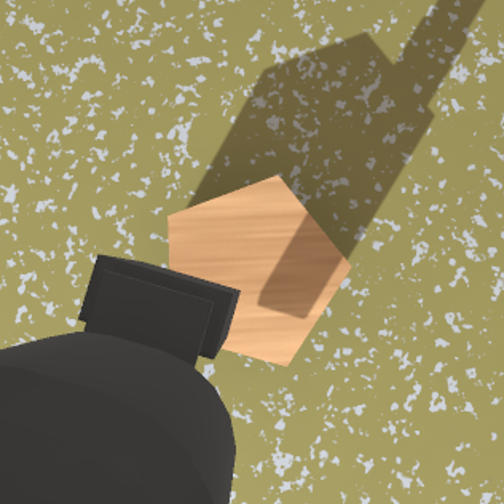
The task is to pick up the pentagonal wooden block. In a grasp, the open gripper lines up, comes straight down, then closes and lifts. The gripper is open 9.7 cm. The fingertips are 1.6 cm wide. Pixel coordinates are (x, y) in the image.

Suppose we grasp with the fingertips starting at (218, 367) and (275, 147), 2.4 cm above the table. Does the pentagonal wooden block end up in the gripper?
Yes
